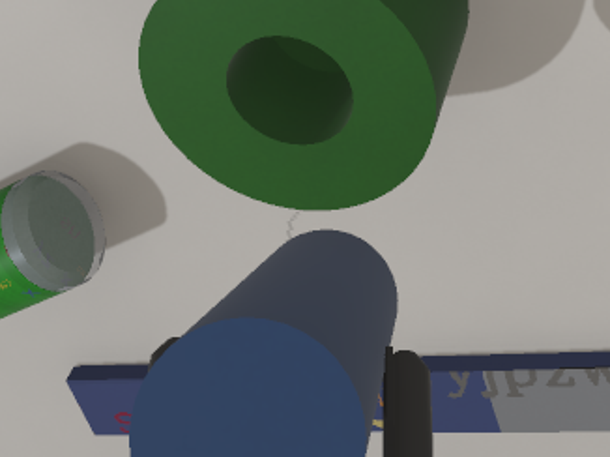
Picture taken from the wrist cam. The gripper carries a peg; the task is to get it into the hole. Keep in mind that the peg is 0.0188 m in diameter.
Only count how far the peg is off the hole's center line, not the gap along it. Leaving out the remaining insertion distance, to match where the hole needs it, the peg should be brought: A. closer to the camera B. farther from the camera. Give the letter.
A
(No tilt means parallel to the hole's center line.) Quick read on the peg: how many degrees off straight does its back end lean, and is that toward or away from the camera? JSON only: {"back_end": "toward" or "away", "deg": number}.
{"back_end": "toward", "deg": 37}
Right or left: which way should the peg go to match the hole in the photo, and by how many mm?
Left, 16.3 mm
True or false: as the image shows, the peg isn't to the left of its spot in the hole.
True
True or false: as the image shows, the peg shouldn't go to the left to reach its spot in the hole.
False
